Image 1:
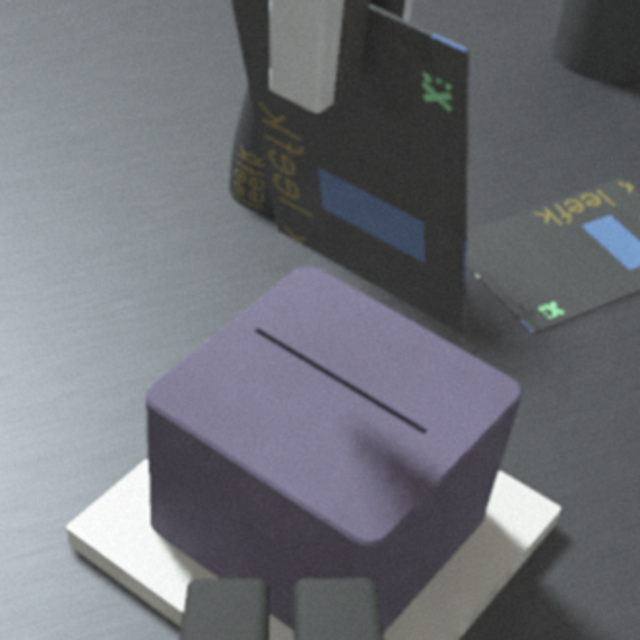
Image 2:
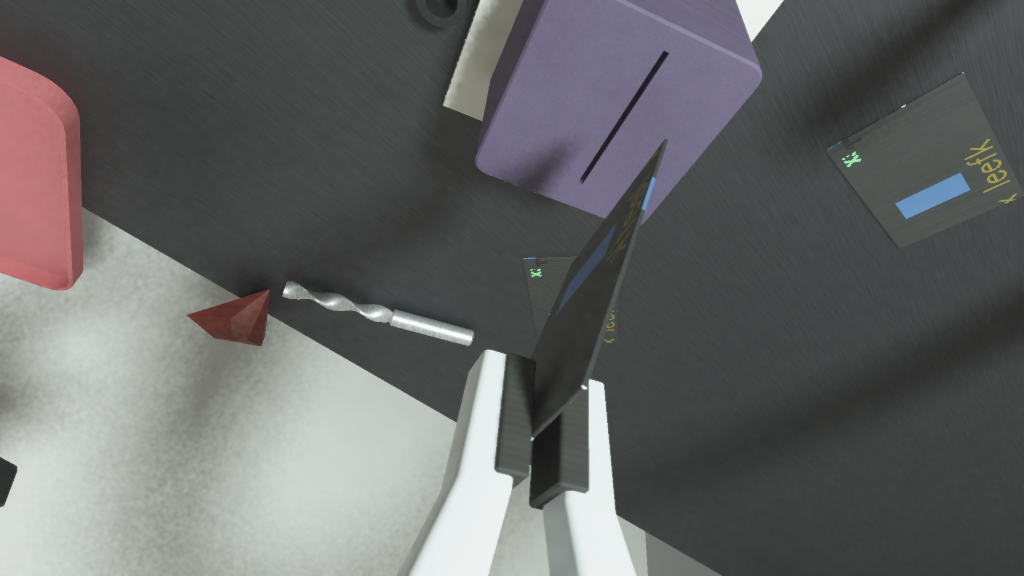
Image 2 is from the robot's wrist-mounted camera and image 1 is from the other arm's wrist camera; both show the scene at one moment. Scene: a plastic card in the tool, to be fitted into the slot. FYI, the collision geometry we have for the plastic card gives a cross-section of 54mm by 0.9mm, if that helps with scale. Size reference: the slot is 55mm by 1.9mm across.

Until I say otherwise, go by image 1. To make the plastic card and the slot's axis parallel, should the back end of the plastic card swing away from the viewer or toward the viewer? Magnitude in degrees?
14° away
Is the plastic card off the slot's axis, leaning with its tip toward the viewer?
No
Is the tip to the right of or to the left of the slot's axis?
Right
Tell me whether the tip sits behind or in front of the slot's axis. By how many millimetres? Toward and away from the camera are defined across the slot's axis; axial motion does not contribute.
2.5 mm in front
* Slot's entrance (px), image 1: x=338, y=379
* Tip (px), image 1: x=368, y=280
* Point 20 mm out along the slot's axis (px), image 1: x=346, y=322
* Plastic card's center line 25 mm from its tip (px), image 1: x=361, y=213
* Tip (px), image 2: x=614, y=208
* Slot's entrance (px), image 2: x=618, y=124
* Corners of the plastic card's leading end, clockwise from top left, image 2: x=662, y=142, x=665, y=143, x=575, y=262, x=573, y=261
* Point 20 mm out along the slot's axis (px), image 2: x=620, y=162
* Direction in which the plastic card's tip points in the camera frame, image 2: [0.34, -0.65, 0.68]
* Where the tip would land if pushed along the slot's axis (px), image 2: x=611, y=135
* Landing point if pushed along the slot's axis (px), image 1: x=352, y=388
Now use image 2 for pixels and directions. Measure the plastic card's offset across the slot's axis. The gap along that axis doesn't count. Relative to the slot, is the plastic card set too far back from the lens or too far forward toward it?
Too far back from the lens, 3.8 mm.
